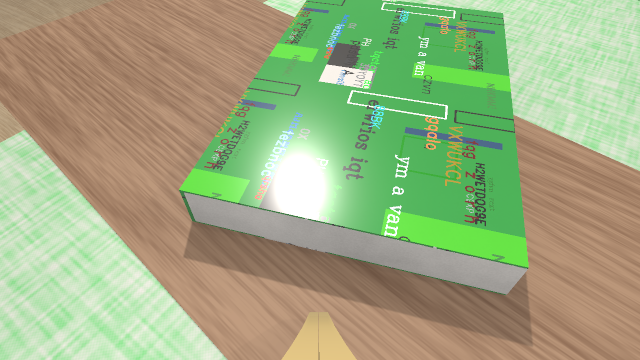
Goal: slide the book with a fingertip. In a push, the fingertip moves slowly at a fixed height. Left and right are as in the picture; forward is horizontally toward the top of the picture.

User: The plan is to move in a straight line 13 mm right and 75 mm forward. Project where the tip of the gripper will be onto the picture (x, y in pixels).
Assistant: [344, 170]

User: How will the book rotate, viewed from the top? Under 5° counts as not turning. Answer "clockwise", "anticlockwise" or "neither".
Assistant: neither

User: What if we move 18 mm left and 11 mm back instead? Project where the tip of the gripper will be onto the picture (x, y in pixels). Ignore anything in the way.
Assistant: [267, 346]

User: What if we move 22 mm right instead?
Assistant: [377, 316]

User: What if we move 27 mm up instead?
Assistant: [318, 283]
